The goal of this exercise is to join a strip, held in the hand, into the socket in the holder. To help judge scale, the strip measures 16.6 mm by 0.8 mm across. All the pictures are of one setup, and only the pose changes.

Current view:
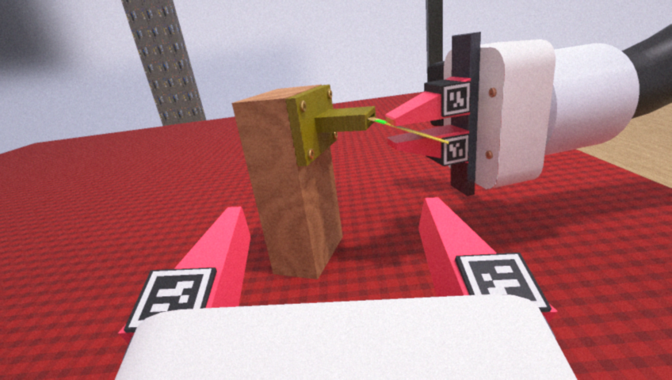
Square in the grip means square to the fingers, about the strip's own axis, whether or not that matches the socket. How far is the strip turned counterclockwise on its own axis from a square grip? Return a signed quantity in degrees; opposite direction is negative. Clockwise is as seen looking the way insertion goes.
-13
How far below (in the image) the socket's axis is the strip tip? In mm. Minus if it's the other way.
0

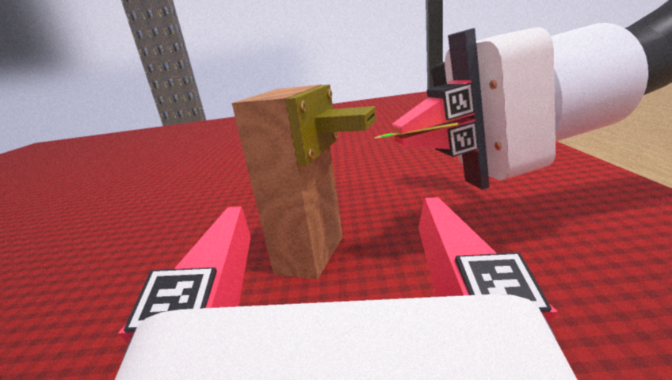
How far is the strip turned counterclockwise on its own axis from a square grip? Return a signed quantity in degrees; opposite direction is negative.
-11
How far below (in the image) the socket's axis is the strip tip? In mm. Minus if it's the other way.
11

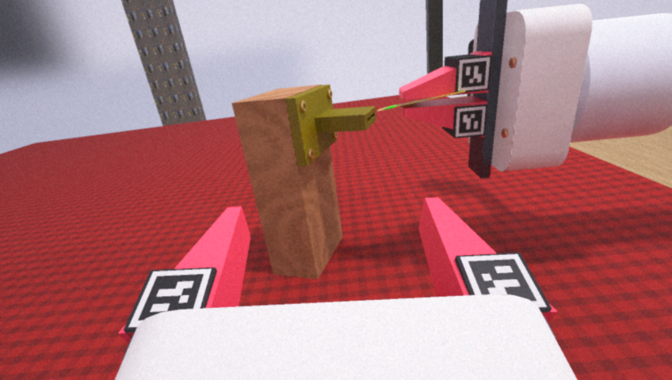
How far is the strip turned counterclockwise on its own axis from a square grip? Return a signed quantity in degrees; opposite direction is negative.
-6
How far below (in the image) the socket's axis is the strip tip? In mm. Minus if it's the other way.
-4

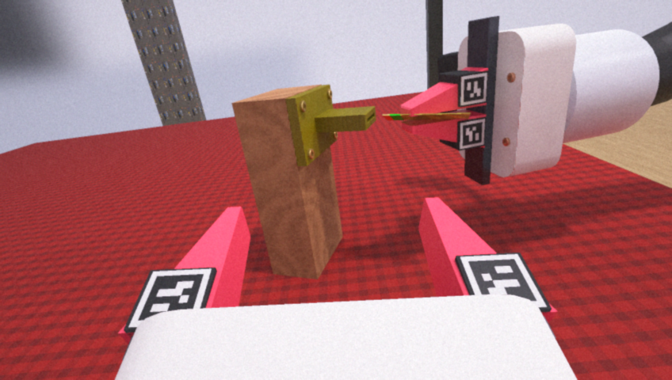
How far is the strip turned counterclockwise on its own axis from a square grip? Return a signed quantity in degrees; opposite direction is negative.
-22
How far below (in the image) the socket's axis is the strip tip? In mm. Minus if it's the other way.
0

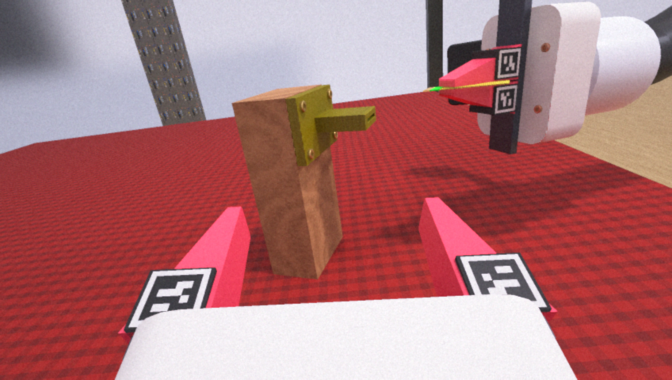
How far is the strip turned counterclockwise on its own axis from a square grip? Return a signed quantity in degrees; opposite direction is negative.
0
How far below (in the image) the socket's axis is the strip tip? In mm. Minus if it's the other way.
-14

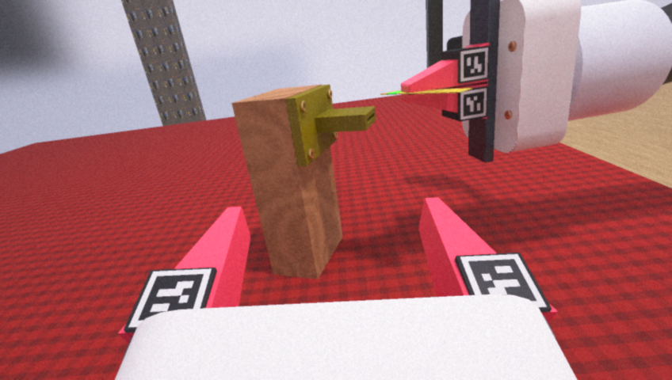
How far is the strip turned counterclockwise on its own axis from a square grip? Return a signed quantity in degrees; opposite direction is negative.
-3
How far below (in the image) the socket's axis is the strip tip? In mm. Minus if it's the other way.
-14

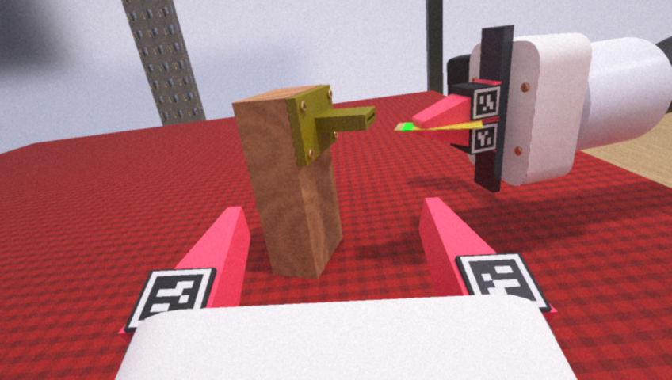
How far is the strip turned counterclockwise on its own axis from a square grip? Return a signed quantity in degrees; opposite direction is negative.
0
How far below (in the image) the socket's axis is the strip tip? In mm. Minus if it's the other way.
6

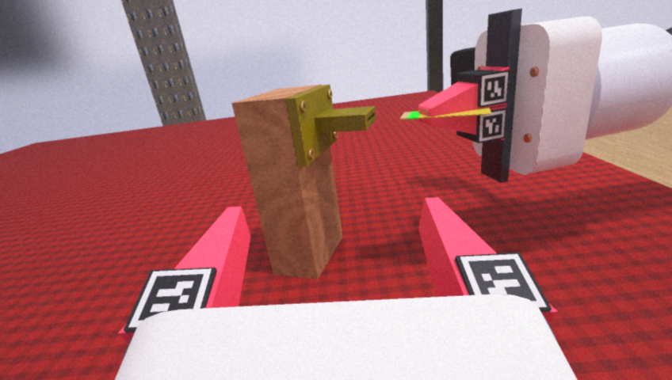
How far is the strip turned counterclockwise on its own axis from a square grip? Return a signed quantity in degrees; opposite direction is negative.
0
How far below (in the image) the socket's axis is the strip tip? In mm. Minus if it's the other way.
0
